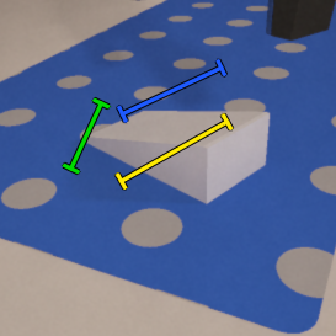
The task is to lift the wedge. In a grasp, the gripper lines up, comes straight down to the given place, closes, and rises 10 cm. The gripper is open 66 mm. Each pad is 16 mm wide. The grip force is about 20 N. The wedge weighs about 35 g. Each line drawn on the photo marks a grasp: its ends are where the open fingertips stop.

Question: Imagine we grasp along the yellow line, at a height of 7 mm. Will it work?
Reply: Yes.
